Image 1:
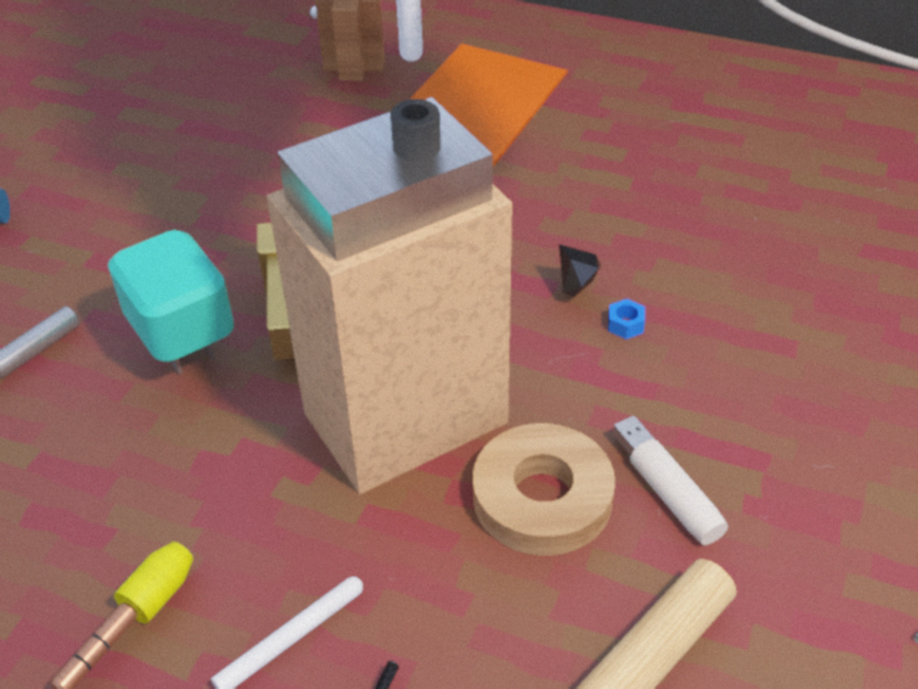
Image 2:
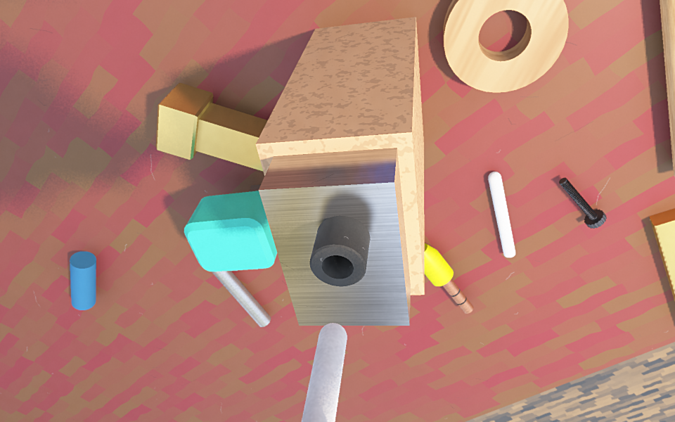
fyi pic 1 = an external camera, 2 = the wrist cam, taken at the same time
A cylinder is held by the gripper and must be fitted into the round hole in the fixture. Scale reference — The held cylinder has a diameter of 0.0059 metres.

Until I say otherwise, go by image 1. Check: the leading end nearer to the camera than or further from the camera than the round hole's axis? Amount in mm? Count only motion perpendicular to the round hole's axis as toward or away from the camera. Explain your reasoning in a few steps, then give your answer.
Image 1: leading end at (411, 59), round hole at (414, 112)
Image 2: leading end at (334, 326), round hole at (337, 267)
Let g be the gap along the axis, d the offset away from image 1's camera, and s the offset to the right in image 1
s ≈ -0.1 mm
In image 1 it looks 13.4 mm out along the axis: 0.83 g + 0.56 d = 13.4
In image 2 it looks 1.8 mm across the axis (right is positive): -0.98 d + 0.19 s = 1.8
Solving: g = 17.4 mm, d = -1.9 mm
=> 1.9 mm nearer
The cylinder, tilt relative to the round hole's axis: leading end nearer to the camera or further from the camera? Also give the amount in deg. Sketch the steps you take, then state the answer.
If it were straight, the cylinder would be seen about 59° from end-on
It's seen about 59° from end-on
Its back end leans 59 - 59 = 0°
=> 0 degrees
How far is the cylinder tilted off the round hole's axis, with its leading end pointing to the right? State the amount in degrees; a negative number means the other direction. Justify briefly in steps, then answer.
Leading end at (411, 59)
10 mm back along its center line: (409, 24)
If it were straight, that would be at (409, 24)
The difference has a component of 0.0 px to the right
At about 3.96 px/mm, that's 0.0 / 3.96 = 0.0 mm
Its back end leans asin(0.0 / 10) = 0° that way
=> 0
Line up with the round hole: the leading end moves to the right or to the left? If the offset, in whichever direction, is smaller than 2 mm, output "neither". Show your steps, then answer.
Leading end at (411, 59), round hole at (414, 112)
Gap along the axis ≈ 17.4 mm
Pushed straight in, it lands at (414, 115)
Its miss has a component of 0.3 px to the left
Scale that way ≈ 3.7 px/mm
Offset = 0.3 / 3.7 = 0.1 mm
=> neither
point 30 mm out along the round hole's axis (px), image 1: (409, 11)
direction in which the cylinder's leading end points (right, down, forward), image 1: [0.02, 0.70, 0.71]
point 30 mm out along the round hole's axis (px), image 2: (317, 374)
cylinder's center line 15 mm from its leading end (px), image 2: (324, 388)
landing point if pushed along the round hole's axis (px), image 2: (344, 270)
